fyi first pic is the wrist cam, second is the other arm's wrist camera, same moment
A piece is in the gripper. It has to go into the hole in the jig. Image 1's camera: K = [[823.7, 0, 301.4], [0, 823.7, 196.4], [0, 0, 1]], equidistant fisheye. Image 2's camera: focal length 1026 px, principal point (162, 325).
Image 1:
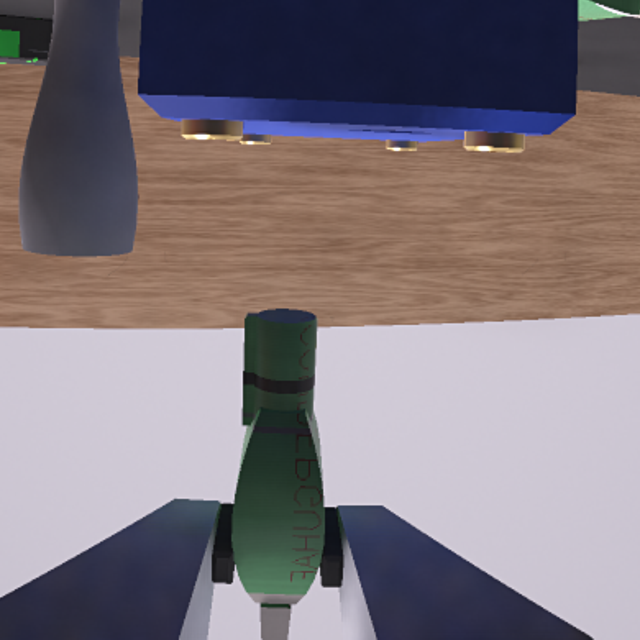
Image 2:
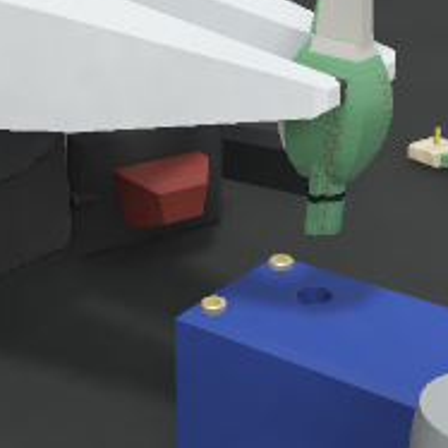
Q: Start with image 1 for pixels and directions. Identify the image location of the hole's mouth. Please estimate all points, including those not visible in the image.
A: (395, 131)

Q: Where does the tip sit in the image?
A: (286, 315)

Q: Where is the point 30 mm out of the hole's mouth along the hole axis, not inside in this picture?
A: (379, 419)

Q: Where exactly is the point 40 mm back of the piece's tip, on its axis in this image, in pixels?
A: (275, 617)

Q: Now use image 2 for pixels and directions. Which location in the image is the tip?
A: (322, 227)

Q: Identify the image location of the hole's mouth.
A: (314, 294)

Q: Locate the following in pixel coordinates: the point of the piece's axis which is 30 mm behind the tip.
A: (338, 66)

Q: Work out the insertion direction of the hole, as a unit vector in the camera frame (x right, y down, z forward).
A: [0.02, 0.87, 0.49]

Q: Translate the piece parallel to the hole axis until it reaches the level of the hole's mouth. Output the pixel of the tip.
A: (316, 324)

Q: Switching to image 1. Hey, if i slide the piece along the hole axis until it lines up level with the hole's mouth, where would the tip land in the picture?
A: (293, 129)

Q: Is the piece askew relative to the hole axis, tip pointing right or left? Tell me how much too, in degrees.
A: 0 degrees

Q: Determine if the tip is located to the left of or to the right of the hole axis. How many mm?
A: left, 10.6 mm

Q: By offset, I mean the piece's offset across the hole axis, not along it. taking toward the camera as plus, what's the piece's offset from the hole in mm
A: -6.4 mm

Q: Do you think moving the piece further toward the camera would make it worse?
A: No

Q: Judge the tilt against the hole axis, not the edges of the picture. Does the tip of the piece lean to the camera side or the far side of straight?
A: It leans to the camera side, by 2°.

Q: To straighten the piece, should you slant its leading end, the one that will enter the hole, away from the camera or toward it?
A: away
